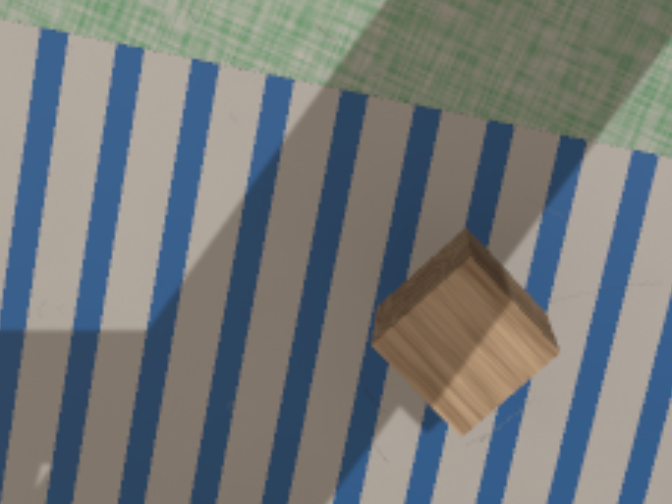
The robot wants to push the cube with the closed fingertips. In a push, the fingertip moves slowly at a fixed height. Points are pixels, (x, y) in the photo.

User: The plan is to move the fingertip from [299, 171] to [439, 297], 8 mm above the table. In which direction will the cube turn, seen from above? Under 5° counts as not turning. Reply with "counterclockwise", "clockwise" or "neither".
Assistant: neither
